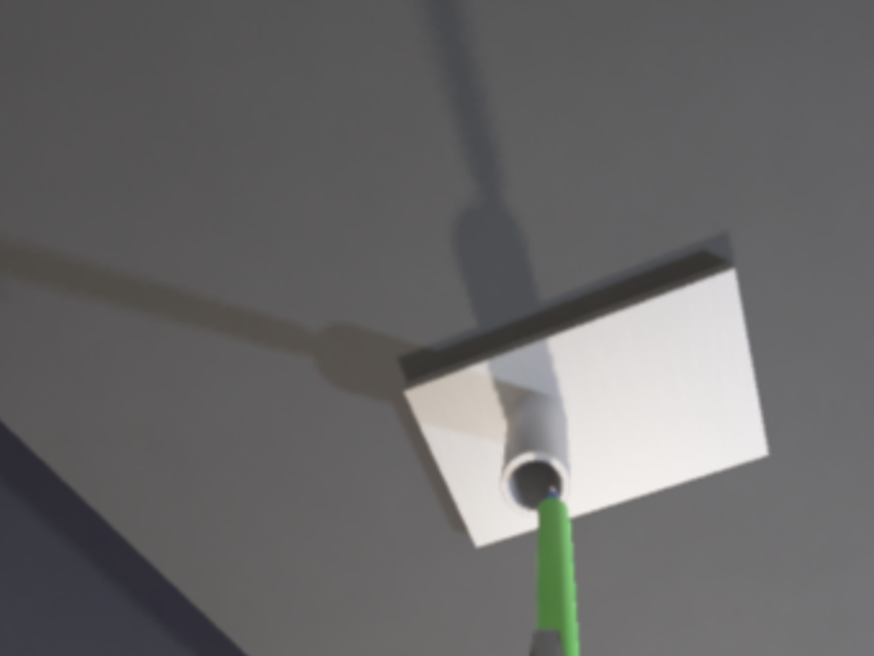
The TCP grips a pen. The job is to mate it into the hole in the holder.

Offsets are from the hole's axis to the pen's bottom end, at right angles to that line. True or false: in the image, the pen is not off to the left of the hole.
True
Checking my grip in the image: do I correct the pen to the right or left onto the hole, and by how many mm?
Left, 4.6 mm
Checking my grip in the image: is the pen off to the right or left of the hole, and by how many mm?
Right, 4.6 mm
